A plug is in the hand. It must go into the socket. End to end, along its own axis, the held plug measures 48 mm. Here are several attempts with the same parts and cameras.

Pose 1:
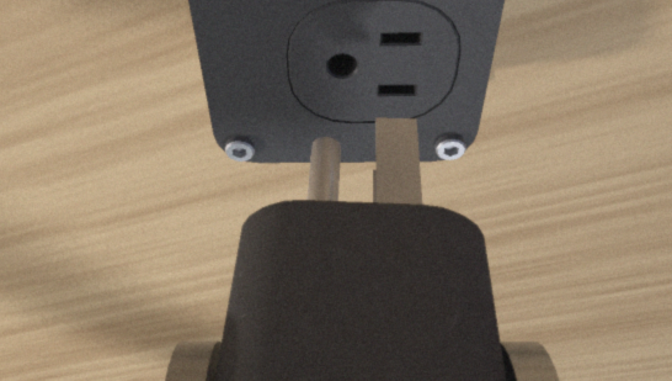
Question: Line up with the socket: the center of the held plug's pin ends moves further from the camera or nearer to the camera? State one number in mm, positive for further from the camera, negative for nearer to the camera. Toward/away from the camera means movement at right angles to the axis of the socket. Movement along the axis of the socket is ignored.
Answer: +1.7

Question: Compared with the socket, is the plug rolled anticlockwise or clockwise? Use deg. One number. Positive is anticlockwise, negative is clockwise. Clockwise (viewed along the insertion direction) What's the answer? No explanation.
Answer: 0.0

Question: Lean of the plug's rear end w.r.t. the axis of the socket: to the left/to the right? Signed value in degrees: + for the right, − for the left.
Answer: -3.4
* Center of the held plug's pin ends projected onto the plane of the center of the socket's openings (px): (356, 60)
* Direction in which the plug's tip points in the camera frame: [0.07, -0.68, 0.73]

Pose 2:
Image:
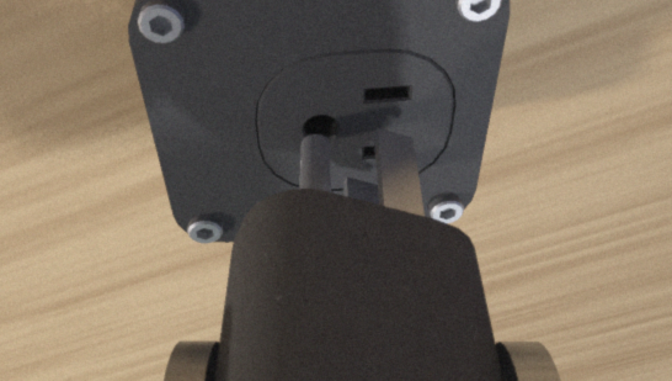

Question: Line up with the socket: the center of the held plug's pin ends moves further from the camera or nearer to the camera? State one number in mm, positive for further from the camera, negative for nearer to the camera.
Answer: -2.8

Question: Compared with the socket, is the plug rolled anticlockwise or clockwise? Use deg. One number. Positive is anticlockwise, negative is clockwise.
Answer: -22.0

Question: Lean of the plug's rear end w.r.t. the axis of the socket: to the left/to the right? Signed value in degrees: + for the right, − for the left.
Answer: -5.9
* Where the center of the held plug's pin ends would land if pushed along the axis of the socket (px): (346, 140)
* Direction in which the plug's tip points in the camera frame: [0.02, -0.65, 0.76]

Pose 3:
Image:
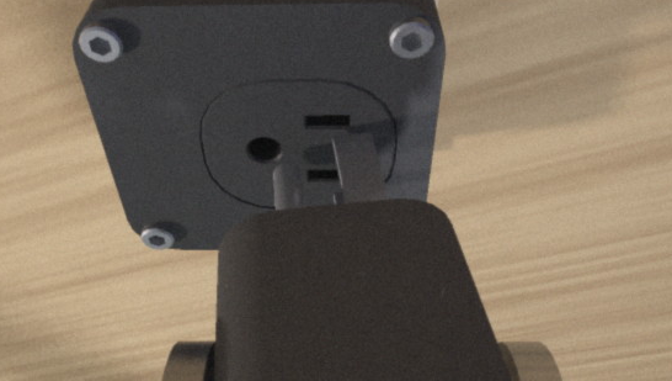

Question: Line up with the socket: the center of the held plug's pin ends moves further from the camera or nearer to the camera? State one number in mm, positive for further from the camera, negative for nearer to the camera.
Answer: -2.2

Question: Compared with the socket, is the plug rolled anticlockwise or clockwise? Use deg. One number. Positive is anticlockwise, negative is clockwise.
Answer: 0.0

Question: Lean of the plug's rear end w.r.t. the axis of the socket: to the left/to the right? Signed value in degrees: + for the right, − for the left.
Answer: +6.6
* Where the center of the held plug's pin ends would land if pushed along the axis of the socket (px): (321, 159)
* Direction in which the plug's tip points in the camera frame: [-0.10, -0.56, 0.82]
